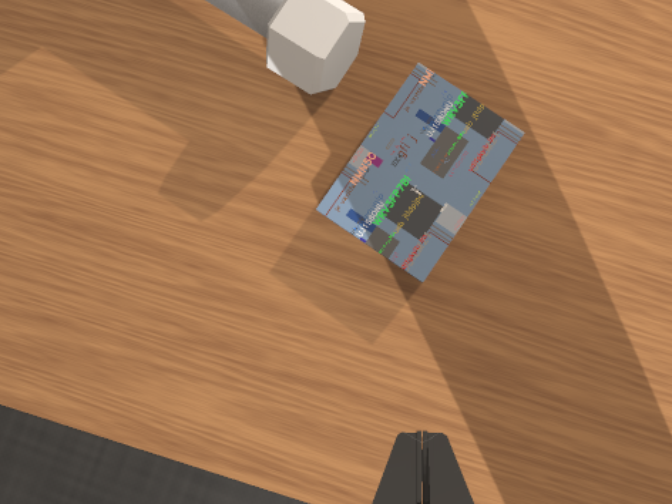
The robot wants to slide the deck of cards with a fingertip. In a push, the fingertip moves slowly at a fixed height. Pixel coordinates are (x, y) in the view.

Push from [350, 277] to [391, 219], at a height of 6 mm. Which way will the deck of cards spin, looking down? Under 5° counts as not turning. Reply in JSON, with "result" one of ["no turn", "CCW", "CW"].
{"result": "no turn"}
